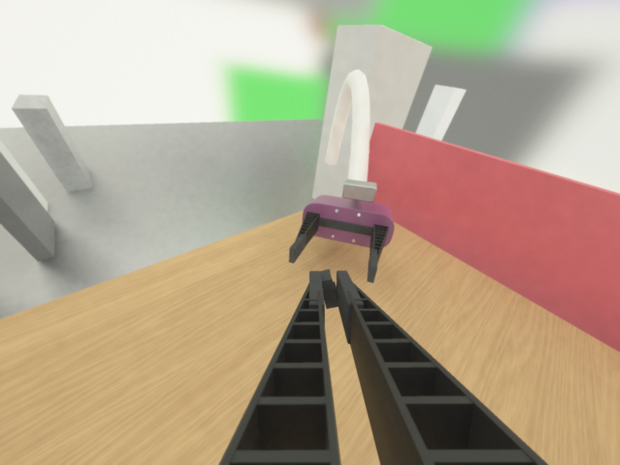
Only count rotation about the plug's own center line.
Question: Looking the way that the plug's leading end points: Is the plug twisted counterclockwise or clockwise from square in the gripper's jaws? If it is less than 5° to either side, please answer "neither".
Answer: Counterclockwise

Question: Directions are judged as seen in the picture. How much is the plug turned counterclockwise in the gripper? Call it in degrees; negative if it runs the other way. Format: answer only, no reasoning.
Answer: +13

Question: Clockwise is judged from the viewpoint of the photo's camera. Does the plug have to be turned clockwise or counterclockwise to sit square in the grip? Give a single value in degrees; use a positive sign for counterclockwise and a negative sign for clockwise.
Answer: -13

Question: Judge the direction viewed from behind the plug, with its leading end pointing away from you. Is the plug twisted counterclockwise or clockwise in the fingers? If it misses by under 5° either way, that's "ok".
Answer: Counterclockwise
